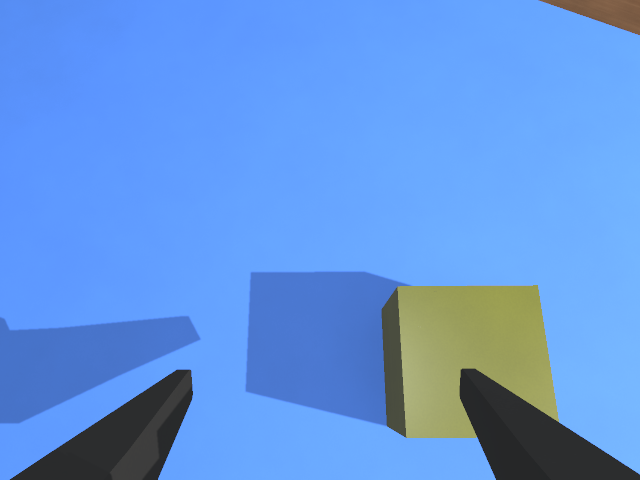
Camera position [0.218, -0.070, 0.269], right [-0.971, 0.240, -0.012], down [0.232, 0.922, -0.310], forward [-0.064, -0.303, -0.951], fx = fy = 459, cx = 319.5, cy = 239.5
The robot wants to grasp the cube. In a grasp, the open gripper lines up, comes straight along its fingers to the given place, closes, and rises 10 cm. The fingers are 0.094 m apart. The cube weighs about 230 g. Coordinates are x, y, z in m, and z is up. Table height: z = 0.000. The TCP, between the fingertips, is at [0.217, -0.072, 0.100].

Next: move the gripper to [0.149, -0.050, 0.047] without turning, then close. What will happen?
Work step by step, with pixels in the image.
Open fingertips: [378, 394] and [586, 394]
Their height above the table: 0.047 m
Way in: clear.
The fingers overlap it by 0.022 m from their tips.
Width at the pads: 0.064 m
Once gripped, the pads press on it head-on.
Weight: about 230 g
Center of mass: [455, 362]
The pads can hold that.
Answer: It's held firmly, and lifts cleanly.
